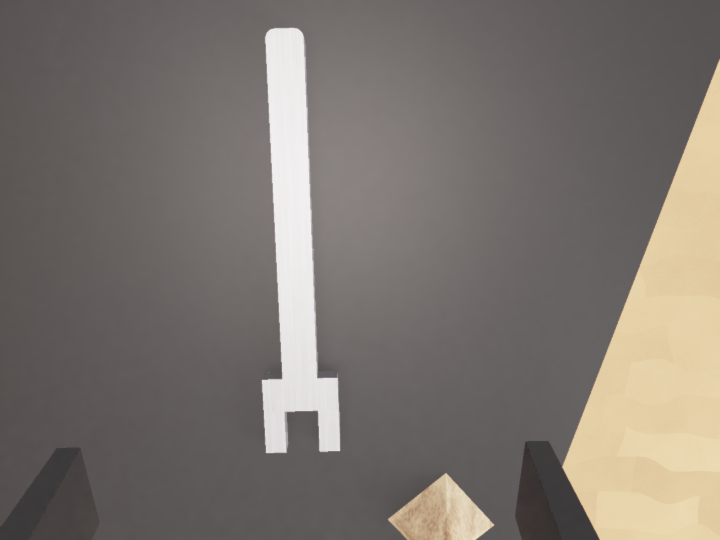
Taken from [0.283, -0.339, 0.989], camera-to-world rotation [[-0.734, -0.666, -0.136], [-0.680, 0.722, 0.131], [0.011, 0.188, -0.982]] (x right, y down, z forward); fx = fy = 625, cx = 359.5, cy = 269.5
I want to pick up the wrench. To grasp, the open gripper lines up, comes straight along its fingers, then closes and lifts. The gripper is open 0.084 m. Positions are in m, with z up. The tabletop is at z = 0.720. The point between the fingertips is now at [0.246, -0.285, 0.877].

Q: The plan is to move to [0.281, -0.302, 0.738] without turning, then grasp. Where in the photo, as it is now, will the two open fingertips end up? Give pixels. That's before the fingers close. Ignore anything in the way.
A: [190, 222] and [398, 219]

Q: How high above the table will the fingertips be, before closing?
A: 0.018 m

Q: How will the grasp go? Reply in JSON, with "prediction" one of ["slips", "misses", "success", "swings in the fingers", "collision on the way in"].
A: {"prediction": "misses"}

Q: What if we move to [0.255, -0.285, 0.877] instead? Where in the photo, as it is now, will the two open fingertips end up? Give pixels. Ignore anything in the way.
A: [53, 457] and [487, 451]

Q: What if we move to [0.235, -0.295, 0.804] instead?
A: [235, 362] and [506, 358]

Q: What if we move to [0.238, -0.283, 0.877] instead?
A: [117, 517] and [541, 511]

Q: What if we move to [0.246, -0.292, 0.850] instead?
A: [155, 407] and [511, 402]
